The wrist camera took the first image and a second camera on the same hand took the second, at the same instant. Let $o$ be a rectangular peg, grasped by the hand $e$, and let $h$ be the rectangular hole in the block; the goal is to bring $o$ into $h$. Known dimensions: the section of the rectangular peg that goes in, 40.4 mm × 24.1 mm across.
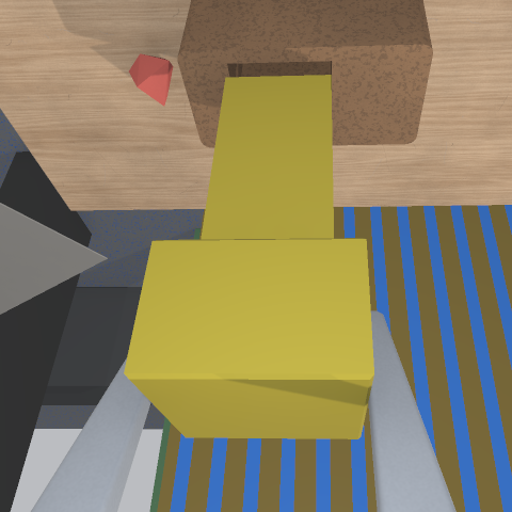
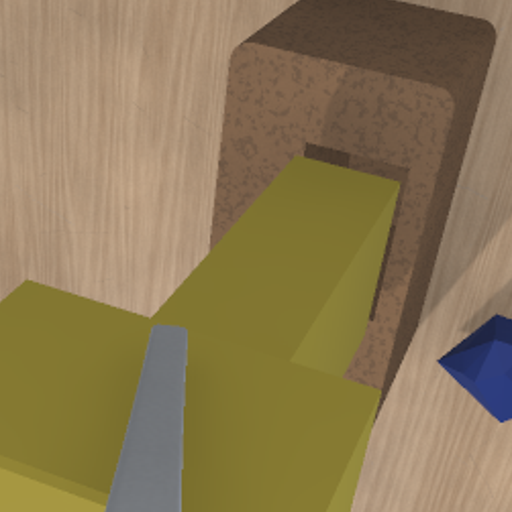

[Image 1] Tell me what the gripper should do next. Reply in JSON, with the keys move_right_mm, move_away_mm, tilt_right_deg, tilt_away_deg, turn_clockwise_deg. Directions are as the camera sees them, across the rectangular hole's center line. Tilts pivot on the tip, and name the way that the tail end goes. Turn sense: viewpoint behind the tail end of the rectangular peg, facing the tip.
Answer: {"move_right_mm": 0.1, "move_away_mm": 0.0, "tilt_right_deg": 0, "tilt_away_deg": 0, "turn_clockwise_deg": 0}
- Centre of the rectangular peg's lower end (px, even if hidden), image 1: (280, 99)
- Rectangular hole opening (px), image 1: (281, 88)
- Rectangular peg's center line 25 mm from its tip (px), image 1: (277, 144)
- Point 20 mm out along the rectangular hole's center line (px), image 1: (279, 122)
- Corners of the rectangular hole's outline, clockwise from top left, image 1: (227, 63), (331, 61), (331, 110), (236, 112)
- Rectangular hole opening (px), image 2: (341, 235)
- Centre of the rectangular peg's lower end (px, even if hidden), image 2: (333, 246)
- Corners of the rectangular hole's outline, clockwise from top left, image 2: (305, 142), (410, 168), (373, 321), (280, 293)
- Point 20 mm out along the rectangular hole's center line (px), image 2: (316, 272)
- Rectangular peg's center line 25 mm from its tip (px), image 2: (300, 296)
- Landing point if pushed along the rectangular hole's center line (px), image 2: (341, 234)
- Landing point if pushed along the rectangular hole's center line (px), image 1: (281, 88)
